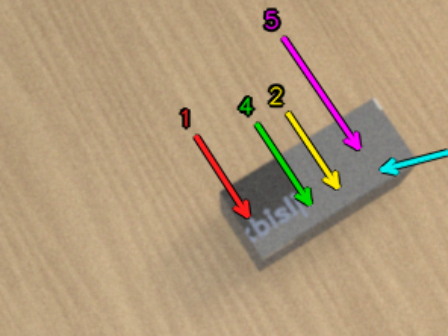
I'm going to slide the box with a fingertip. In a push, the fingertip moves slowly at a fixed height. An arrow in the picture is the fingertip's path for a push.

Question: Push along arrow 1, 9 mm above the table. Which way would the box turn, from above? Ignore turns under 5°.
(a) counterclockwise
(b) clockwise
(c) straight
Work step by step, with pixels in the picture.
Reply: The push goes from (196, 137) to (247, 215).
In the picture, it goes mostly down.
The center of mass is at (314, 187). Projected to the push's height, it's at (313, 192).
The push's line passes left of the center of mass.
Pushing down, left of the center of mass, turns it counterclockwise.
Answer: a
